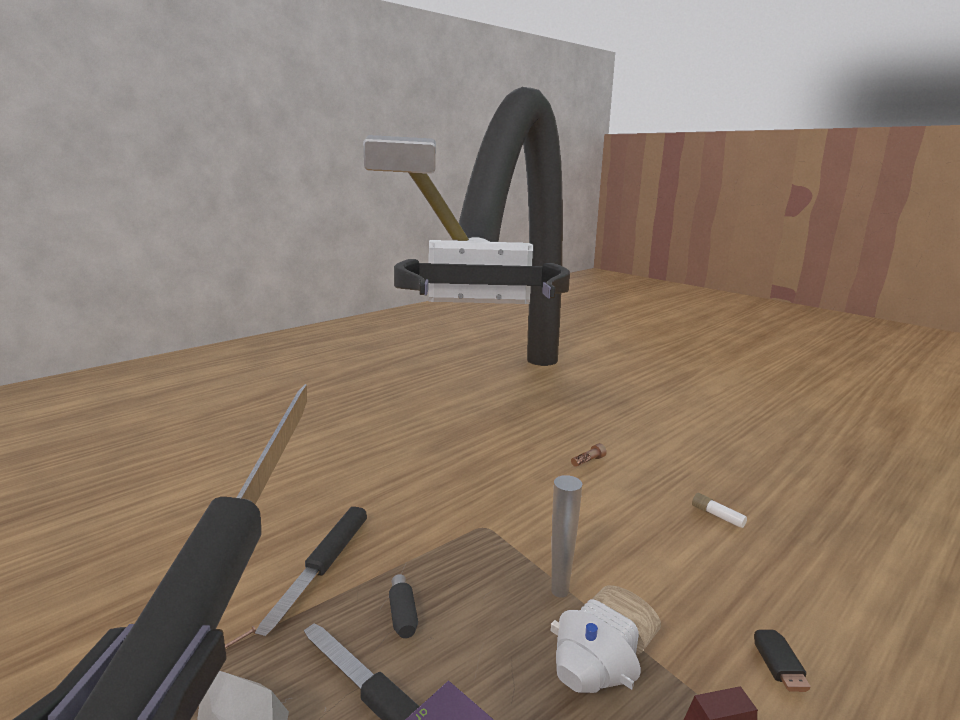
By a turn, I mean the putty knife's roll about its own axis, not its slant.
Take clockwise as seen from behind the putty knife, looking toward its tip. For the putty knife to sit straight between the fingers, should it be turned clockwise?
No

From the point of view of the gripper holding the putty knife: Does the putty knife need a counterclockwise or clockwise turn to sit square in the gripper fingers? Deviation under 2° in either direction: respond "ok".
Counterclockwise
